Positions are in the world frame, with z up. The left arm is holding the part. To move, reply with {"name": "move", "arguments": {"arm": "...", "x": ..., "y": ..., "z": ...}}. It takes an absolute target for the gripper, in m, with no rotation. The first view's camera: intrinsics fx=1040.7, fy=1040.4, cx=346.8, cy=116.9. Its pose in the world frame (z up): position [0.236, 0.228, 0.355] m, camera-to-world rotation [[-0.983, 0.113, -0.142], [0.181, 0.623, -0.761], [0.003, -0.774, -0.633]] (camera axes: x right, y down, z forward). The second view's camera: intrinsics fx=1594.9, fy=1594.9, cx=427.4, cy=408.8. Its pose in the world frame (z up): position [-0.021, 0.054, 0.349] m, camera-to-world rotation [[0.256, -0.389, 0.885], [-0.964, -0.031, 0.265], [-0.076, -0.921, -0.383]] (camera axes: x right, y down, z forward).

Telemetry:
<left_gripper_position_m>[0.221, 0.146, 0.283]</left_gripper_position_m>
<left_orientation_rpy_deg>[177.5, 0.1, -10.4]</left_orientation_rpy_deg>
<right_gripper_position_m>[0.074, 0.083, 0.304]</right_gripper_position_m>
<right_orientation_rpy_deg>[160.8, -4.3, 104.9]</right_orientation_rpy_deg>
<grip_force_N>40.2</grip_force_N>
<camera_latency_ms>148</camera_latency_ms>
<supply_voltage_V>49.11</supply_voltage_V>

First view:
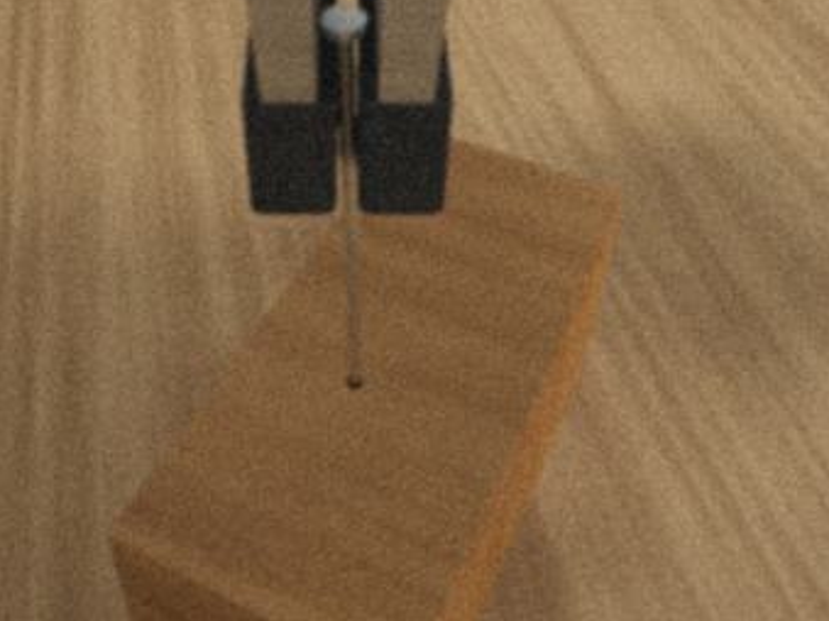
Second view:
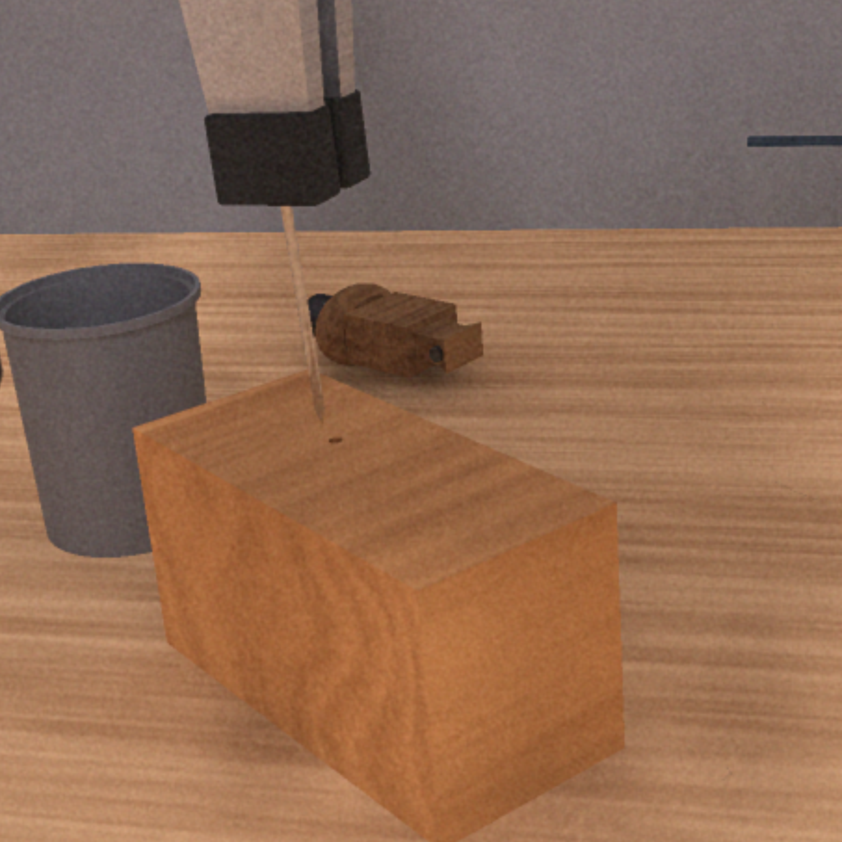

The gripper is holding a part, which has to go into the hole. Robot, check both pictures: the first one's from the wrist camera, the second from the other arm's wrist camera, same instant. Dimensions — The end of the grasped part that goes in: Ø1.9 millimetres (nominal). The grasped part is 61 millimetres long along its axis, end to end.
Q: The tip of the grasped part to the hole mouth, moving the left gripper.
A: {"name": "move", "arguments": {"arm": "left", "x": 0.221, "y": 0.144, "z": 0.280}}
